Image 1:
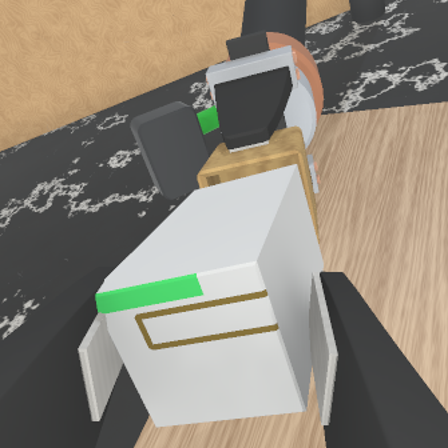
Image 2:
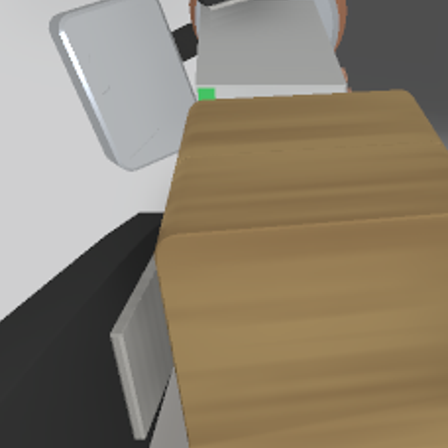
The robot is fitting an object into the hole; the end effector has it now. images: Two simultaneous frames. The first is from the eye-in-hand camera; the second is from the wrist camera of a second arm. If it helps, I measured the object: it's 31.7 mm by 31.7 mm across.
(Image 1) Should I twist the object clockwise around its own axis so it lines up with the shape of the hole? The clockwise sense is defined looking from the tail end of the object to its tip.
Yes
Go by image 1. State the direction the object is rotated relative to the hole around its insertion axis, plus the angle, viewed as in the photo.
counterclockwise, 3.5°
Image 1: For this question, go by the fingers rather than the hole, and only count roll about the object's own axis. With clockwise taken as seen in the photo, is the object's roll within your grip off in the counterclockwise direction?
Yes
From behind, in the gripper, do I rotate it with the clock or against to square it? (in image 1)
with
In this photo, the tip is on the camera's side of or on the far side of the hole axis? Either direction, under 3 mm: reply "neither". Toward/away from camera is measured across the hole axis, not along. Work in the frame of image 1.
Camera's side
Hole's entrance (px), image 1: (259, 211)
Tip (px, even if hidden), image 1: (260, 226)
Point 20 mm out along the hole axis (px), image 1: (254, 232)
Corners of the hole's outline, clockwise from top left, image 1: (205, 178), (294, 159), (311, 242), (228, 258)
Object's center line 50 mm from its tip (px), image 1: (218, 314)
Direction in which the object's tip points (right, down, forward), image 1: [0.17, -0.44, 0.88]
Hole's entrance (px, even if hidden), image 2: (308, 196)
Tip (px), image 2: (273, 152)
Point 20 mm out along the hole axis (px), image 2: (301, 153)
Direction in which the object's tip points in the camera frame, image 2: [0.19, 0.55, -0.81]
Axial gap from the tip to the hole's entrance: 31.1 mm
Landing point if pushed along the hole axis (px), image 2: (278, 218)
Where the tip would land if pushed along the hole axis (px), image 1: (266, 194)
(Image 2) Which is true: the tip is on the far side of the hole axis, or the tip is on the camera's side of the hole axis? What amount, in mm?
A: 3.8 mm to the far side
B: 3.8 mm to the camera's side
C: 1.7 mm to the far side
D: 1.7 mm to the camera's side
A
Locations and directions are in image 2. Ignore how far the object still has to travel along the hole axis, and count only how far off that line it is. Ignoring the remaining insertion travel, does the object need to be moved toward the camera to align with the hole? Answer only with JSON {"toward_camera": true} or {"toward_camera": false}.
{"toward_camera": true}
